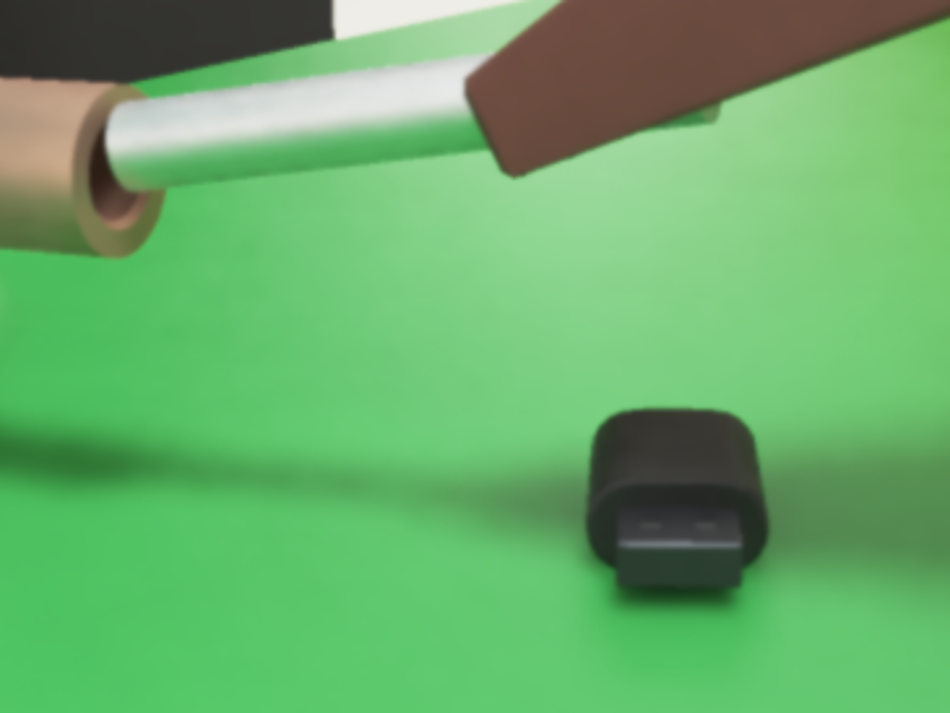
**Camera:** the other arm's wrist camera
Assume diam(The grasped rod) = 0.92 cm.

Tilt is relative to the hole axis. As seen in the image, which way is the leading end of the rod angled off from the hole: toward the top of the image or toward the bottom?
bottom
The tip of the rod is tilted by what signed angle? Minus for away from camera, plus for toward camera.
+3°
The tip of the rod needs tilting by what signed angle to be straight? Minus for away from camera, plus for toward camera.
-3°
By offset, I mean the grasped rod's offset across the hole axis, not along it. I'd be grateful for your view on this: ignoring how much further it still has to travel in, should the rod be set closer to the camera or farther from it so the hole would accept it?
farther
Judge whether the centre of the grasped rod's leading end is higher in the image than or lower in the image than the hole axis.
higher
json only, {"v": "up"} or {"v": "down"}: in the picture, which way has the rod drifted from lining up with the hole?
{"v": "up"}
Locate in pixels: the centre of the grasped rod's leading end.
[130, 147]
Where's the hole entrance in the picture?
[121, 172]
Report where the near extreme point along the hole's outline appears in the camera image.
[93, 170]
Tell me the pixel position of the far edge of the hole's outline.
[148, 173]
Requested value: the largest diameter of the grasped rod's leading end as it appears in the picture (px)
90
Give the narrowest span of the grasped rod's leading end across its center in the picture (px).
45
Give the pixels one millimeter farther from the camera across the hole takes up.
5.4
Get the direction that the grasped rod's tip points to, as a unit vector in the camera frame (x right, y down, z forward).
[-0.90, 0.07, 0.44]
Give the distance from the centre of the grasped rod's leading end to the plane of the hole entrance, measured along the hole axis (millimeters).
1.9
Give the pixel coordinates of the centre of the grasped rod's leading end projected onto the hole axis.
[136, 173]
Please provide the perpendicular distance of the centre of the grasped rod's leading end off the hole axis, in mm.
3.0
